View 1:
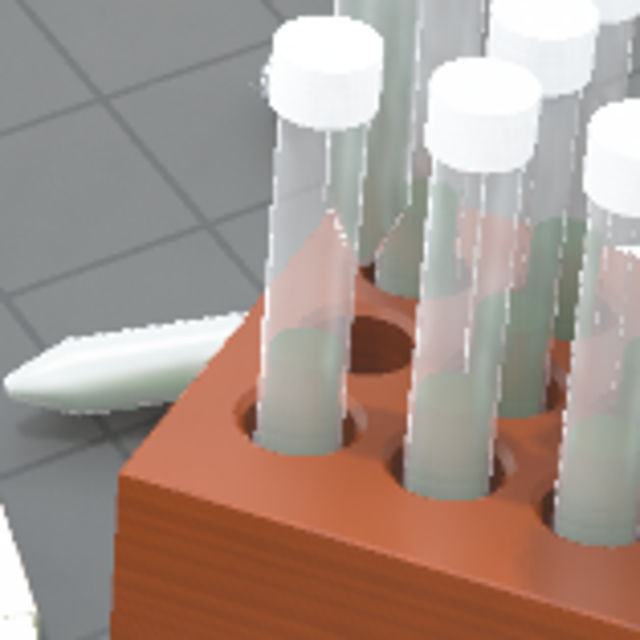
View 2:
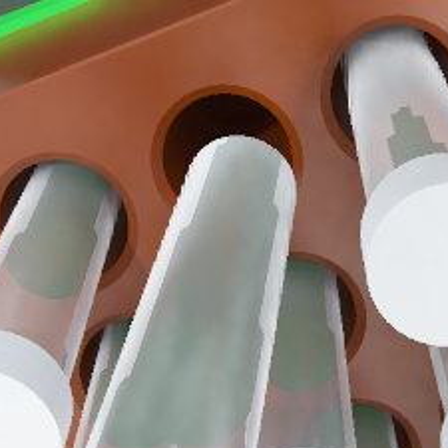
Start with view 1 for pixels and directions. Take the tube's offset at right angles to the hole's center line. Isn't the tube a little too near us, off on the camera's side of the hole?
No
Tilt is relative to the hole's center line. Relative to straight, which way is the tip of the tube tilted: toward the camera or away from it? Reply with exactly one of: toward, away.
away
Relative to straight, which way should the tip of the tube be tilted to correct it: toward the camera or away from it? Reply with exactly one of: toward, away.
toward
